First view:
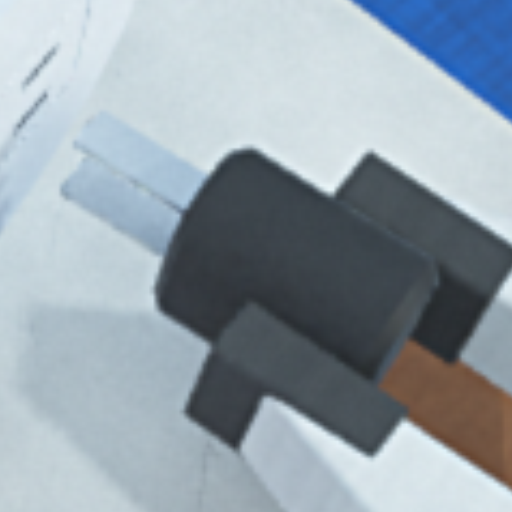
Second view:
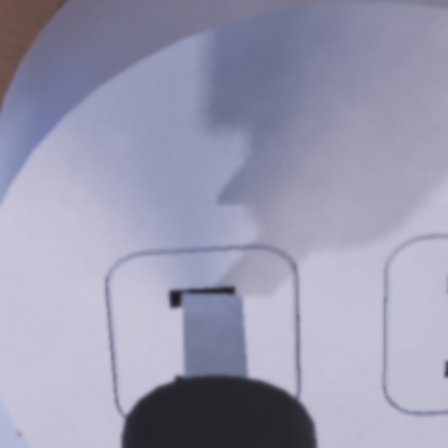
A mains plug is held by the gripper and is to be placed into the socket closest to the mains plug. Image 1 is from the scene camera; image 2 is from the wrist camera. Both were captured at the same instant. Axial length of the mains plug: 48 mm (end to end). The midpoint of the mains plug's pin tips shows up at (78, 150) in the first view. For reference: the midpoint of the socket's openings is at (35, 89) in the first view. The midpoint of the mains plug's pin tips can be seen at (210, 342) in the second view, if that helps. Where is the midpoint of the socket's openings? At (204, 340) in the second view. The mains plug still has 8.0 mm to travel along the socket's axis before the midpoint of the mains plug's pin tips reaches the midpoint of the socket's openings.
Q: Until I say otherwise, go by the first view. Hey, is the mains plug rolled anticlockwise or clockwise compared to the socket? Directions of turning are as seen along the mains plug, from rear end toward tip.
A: clockwise
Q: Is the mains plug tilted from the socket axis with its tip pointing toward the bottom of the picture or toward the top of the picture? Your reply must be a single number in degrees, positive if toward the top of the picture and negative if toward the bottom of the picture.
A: -2.1
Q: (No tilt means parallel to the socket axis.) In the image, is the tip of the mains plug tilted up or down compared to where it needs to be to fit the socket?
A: down
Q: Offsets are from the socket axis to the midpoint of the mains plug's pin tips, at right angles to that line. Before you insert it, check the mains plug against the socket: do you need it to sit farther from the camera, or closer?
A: Closer
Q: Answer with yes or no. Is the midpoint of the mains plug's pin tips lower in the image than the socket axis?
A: yes
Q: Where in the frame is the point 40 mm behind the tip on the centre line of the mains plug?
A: (340, 315)
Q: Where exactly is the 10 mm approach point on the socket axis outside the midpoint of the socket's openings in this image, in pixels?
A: (98, 132)
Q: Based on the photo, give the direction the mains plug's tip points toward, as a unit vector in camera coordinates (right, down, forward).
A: [-0.81, -0.52, 0.26]
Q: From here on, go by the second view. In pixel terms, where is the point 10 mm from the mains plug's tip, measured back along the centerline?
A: (213, 414)
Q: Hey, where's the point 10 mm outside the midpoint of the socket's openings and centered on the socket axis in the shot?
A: (210, 407)
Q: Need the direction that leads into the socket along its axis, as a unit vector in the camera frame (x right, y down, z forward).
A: [0.00, -0.43, 0.90]
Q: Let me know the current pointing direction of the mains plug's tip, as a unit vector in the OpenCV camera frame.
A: [0.04, -0.44, 0.90]
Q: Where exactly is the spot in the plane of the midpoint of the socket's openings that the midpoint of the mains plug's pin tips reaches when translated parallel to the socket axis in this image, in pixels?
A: (205, 291)
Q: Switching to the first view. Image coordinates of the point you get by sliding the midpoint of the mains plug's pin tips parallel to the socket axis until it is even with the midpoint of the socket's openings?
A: (28, 116)
